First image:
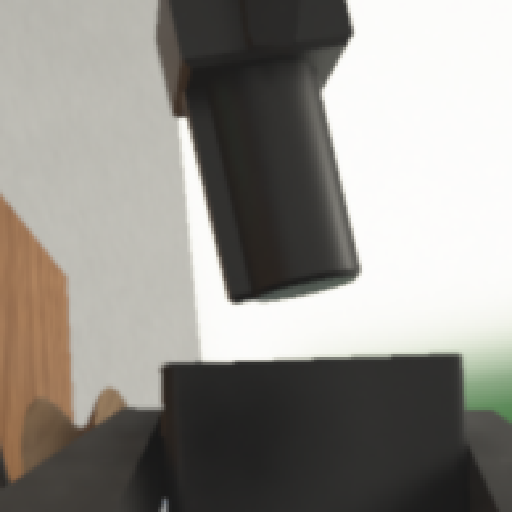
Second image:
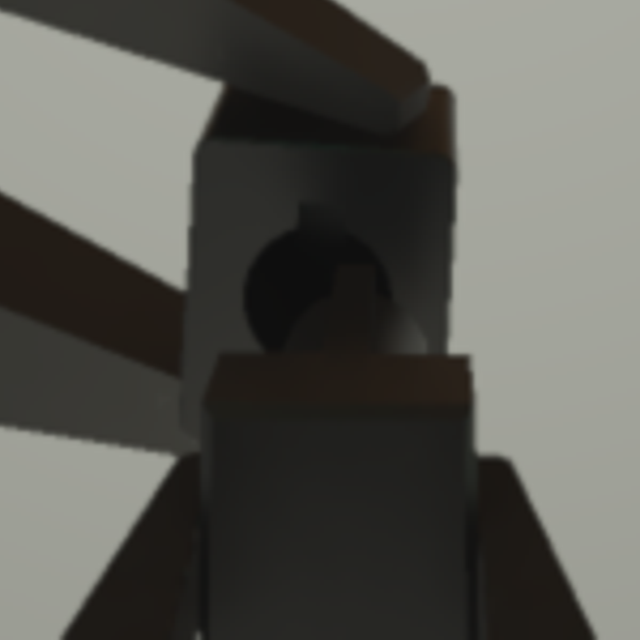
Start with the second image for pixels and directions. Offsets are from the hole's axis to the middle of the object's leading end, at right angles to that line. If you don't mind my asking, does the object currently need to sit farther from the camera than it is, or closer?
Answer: closer
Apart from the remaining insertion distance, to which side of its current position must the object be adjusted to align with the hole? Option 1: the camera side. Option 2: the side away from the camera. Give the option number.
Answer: 1
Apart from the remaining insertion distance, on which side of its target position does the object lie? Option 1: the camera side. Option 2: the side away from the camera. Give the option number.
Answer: 2
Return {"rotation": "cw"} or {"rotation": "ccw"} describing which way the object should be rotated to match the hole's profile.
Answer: {"rotation": "cw"}
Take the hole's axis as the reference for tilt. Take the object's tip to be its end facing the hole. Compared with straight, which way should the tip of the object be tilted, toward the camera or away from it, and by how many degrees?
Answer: Toward the camera, 10°
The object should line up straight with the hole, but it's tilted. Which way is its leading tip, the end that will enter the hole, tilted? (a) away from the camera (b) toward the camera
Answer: a
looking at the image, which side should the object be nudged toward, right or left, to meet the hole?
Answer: left
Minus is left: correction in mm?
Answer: -5 mm
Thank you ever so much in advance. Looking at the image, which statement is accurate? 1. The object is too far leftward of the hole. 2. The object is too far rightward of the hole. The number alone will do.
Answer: 2
